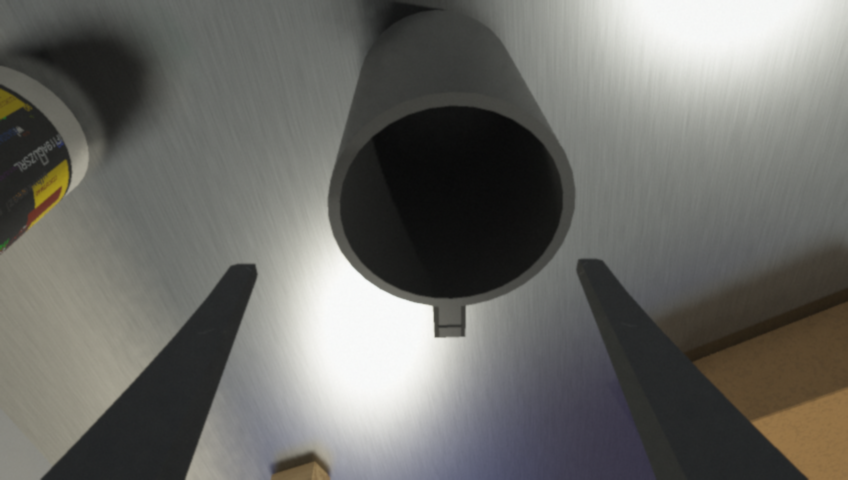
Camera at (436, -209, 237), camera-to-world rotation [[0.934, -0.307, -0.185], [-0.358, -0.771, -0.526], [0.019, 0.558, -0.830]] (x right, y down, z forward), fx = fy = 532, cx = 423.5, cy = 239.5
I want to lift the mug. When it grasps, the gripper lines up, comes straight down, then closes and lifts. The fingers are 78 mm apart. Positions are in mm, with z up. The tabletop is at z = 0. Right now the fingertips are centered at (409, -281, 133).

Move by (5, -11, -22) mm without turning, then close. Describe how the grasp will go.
The fingers miss it, and close on air.

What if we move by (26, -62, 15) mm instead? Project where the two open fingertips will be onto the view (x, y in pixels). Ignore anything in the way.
(445, 443) and (730, 438)

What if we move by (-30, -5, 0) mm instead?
(166, 317) and (468, 312)
